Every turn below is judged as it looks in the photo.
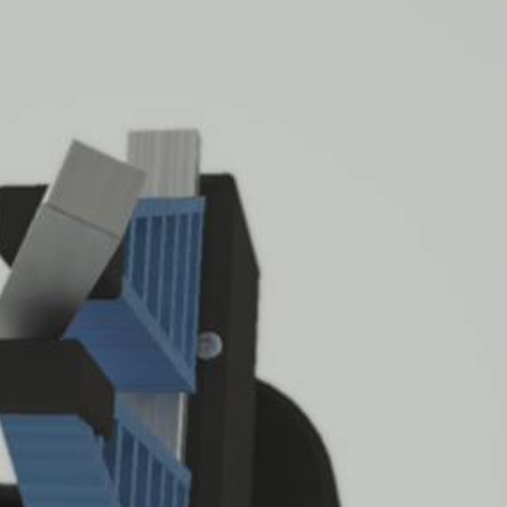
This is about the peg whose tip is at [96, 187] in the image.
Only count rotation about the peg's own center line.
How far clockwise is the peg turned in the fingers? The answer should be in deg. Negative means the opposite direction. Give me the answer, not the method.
17.7

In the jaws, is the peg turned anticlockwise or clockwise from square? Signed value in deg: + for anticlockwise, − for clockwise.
-17.7
